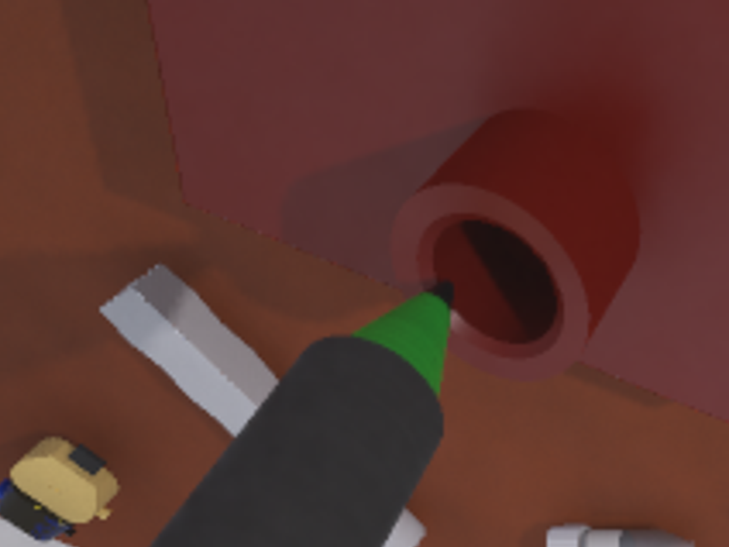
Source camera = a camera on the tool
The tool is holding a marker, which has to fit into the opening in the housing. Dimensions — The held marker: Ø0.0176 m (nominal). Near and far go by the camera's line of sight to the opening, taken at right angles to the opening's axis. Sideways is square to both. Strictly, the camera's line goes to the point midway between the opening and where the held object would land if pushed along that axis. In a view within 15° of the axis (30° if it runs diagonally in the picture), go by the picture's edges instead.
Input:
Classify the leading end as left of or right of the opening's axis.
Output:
Left
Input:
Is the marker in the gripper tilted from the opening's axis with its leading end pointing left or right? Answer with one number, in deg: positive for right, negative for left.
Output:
-3
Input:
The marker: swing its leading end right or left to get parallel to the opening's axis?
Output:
Right
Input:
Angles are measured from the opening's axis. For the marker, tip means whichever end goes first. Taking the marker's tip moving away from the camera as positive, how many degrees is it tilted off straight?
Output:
7°
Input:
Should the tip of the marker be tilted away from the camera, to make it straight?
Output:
No
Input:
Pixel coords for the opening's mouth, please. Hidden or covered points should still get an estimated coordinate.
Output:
(491, 289)
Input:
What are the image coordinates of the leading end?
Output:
(448, 285)
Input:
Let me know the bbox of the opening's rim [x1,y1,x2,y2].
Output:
[428, 224, 553, 349]
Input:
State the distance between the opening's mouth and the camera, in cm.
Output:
19.0 cm
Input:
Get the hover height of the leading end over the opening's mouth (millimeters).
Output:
0.3 mm
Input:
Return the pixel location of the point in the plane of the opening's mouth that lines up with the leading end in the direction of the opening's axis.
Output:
(449, 284)
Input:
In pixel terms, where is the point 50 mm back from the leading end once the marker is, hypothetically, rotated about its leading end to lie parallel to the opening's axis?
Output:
(291, 477)
